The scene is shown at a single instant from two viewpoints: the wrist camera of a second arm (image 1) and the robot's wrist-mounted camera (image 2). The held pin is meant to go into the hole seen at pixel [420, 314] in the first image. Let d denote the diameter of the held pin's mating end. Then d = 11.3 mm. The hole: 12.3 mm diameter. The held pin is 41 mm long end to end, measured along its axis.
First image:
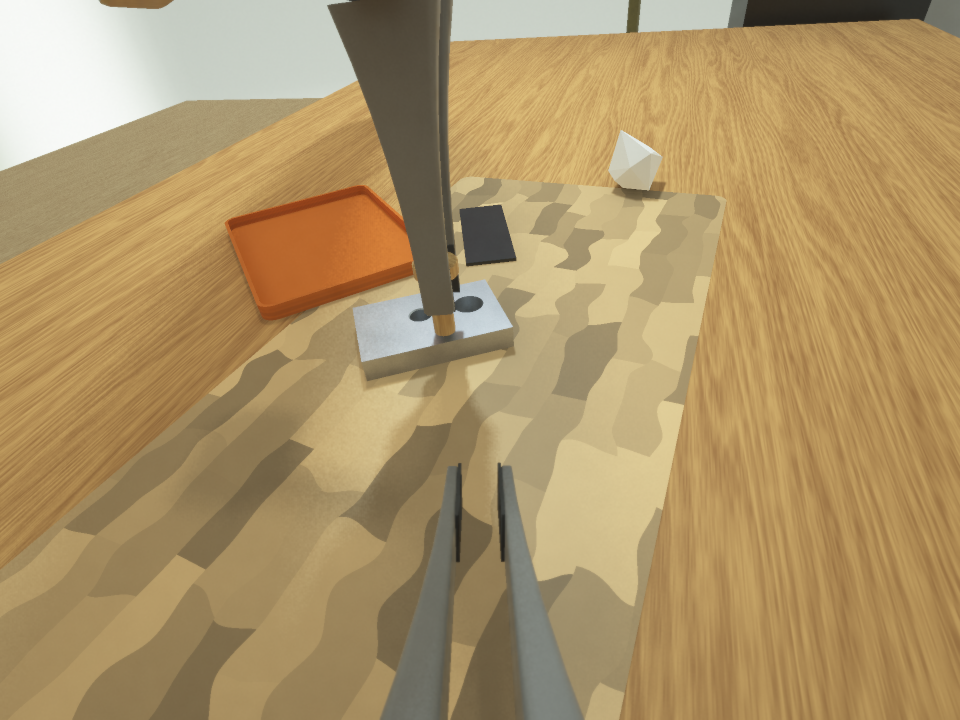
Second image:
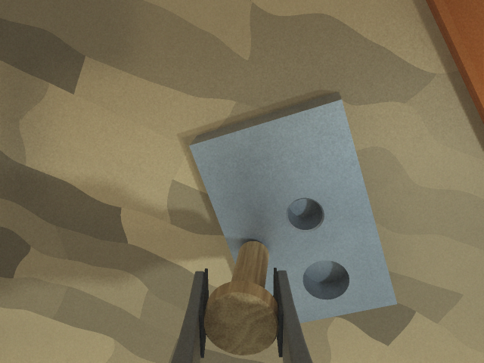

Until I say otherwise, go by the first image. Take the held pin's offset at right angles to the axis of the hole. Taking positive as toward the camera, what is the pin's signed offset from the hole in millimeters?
+21.0 mm
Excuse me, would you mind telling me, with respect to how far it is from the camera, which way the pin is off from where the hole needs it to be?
Too near the camera
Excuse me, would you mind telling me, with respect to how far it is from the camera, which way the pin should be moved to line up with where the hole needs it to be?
Farther from the camera
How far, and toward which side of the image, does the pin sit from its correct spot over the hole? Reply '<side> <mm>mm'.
right 11.8mm
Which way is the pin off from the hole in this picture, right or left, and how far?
Right, 11.8 mm
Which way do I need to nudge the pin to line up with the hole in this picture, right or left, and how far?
Left, 11.8 mm
